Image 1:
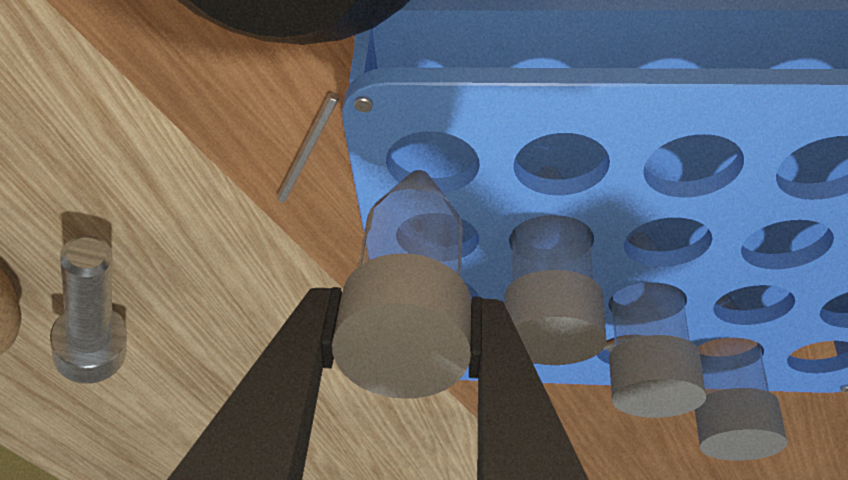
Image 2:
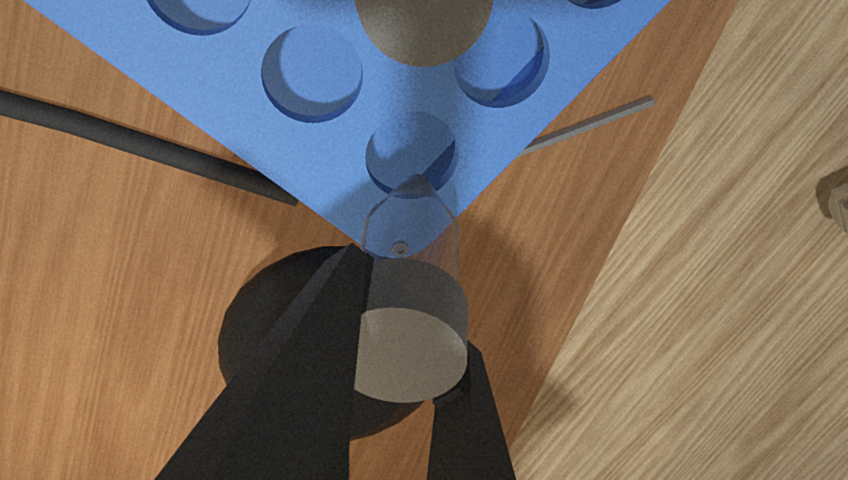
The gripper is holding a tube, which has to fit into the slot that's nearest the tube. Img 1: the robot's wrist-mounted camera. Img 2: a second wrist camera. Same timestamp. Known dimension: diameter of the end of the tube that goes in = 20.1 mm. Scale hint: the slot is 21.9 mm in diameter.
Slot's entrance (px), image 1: (432, 163)
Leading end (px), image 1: (419, 179)
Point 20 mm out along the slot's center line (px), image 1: (427, 233)
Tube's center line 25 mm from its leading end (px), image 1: (411, 249)
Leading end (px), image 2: (416, 183)
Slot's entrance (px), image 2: (412, 156)
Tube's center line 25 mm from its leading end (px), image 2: (409, 253)
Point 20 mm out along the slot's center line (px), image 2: (425, 192)
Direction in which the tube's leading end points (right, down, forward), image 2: [0.05, -0.63, 0.78]
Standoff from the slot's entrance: 6.9 mm
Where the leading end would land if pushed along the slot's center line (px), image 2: (412, 171)
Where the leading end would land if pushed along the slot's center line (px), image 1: (421, 156)
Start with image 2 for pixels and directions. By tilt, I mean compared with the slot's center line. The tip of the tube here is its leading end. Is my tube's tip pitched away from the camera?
No.
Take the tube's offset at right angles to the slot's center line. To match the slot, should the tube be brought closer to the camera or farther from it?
Closer
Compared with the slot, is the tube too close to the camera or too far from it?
Too far
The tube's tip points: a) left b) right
b
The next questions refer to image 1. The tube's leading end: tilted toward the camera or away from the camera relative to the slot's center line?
Away
